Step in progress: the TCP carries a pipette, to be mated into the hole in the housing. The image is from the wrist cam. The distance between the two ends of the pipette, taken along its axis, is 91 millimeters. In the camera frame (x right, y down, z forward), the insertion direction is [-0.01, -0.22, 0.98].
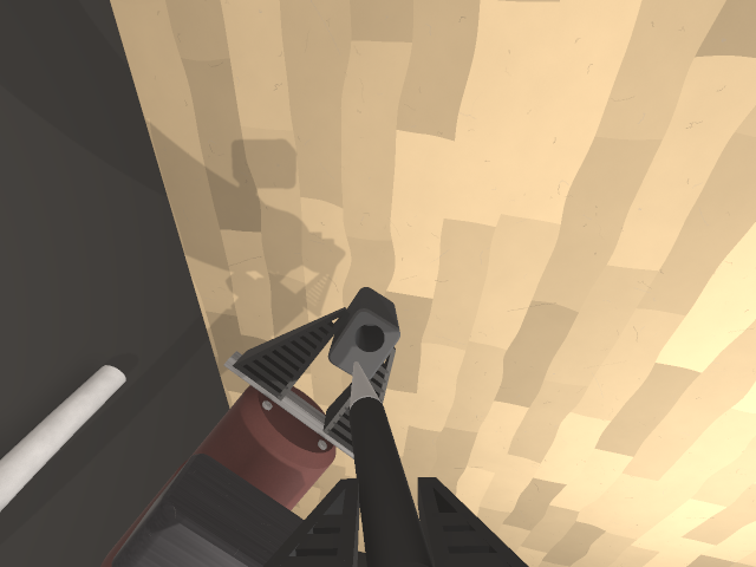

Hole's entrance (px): (369, 338)
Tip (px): (356, 363)
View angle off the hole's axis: 21°
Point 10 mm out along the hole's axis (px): (369, 346)
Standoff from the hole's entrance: 22.2 mm
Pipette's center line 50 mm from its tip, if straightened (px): (346, 446)
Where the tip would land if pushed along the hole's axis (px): (358, 342)

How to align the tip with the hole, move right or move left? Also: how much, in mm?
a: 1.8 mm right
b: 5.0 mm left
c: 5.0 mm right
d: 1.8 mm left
c

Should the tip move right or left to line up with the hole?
Right

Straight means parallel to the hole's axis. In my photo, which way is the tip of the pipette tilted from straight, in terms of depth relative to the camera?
Away from the camera

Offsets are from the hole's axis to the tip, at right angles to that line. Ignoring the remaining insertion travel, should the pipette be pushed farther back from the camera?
No.

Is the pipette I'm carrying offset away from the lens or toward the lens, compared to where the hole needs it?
It's offset away from the lens.

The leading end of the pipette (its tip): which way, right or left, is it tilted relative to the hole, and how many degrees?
Left, 8°

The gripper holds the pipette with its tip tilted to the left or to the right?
The tip is tilted to the left.
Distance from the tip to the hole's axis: 5.7 mm
